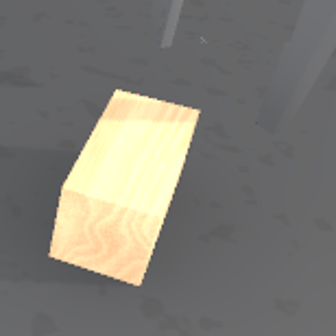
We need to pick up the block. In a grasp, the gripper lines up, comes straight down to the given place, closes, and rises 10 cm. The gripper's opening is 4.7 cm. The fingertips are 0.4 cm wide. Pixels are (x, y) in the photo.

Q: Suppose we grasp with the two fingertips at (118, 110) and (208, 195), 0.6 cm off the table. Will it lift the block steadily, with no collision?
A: No
